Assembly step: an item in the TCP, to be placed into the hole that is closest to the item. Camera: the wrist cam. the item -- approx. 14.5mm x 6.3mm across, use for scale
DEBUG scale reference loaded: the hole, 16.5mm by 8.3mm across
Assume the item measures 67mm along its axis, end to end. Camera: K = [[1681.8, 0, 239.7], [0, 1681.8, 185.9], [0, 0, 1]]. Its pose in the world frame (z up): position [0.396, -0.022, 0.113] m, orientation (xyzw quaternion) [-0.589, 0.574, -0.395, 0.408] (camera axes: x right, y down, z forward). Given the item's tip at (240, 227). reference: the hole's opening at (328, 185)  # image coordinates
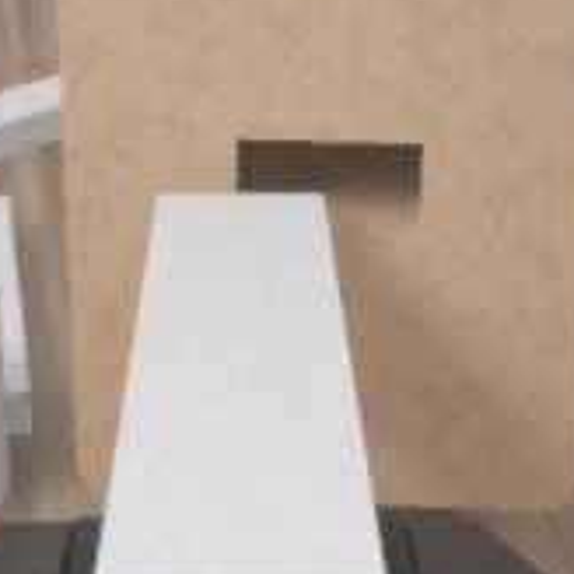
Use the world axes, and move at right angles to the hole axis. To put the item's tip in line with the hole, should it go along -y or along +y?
-y

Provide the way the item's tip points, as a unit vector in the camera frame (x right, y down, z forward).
[0.00, -0.28, 0.96]

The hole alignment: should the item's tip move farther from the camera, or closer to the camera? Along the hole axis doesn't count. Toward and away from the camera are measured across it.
closer

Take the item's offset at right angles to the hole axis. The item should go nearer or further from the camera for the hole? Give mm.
Nearer, 4.3 mm.

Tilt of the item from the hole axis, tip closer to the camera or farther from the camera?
farther

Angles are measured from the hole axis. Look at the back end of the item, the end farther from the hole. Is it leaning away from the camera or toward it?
Toward it

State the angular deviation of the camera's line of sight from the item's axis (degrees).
18

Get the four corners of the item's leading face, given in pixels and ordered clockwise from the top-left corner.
(157, 193), (322, 193), (321, 260), (158, 260)

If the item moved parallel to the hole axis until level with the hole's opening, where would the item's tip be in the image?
(242, 215)

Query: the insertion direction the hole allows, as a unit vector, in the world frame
[1.00, -0.06, 0.00]

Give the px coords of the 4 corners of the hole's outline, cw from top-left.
(235, 138), (423, 143), (419, 231), (236, 225)

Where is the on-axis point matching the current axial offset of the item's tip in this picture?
(326, 196)

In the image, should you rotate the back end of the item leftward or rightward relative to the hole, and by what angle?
Leftward, 4°

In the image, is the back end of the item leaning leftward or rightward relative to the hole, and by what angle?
Rightward, 4°

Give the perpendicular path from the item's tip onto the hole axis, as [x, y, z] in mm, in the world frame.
[-0.5, -7.6, 3.2]

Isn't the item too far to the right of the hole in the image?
No

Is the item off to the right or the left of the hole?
It's off to the left.

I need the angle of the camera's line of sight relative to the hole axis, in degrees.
21

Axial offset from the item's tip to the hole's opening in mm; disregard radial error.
2.7 mm

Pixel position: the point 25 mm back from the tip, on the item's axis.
(240, 330)
